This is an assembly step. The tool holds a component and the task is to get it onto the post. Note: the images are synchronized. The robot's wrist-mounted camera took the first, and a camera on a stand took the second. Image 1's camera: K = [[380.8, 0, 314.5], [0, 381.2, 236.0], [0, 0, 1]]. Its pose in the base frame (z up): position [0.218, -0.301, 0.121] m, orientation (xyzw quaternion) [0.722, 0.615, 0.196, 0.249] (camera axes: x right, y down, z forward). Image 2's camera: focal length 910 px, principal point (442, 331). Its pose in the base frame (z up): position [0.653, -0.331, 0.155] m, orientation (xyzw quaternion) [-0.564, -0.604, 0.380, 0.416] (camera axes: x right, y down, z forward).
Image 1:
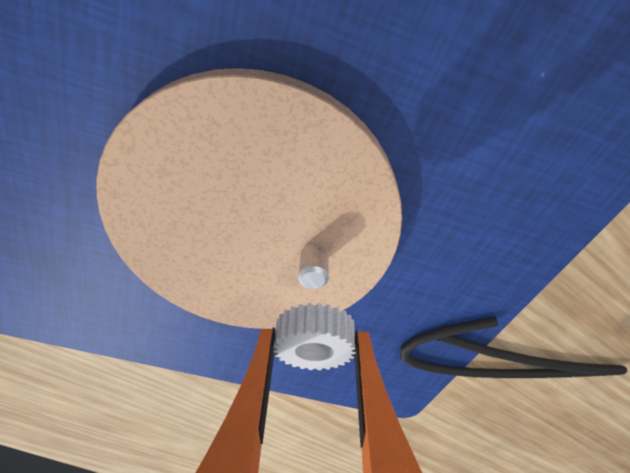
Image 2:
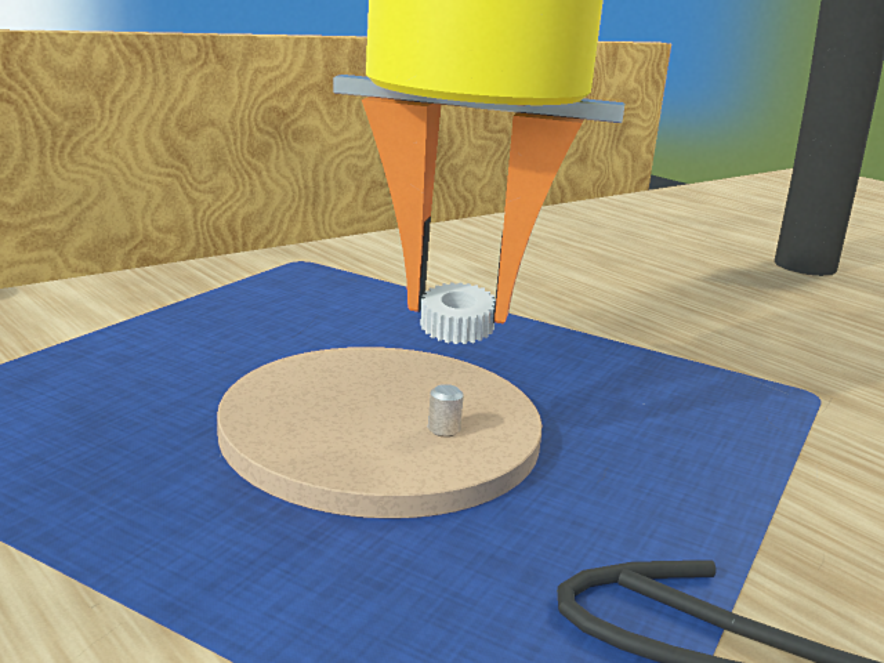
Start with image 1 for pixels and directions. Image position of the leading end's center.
(315, 324)

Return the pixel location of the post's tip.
(313, 280)

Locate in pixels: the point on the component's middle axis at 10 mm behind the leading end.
(314, 350)

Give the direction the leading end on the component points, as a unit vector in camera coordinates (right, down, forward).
[0.03, -0.73, 0.69]

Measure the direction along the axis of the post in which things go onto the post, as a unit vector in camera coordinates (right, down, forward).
[0.02, -0.60, 0.80]

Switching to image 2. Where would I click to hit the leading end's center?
(457, 324)

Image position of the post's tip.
(447, 389)

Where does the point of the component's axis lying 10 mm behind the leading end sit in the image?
(458, 301)

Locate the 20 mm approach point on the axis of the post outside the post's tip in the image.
(451, 342)

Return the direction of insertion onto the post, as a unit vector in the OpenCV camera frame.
[-0.07, 0.93, 0.37]

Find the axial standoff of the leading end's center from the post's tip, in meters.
0.0266 m

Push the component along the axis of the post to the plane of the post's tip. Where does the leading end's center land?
(452, 386)

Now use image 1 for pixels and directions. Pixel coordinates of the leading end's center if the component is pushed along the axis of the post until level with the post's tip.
(316, 275)

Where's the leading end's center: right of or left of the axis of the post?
right

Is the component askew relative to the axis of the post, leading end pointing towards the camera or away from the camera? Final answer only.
towards

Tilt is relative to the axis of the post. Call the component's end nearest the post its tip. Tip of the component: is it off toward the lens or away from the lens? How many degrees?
Toward the lens, 10°

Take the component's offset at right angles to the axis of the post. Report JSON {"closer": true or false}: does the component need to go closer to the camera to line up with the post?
{"closer": false}

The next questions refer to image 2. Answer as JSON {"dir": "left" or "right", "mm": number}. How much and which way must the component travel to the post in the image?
{"dir": "left", "mm": 1.8}
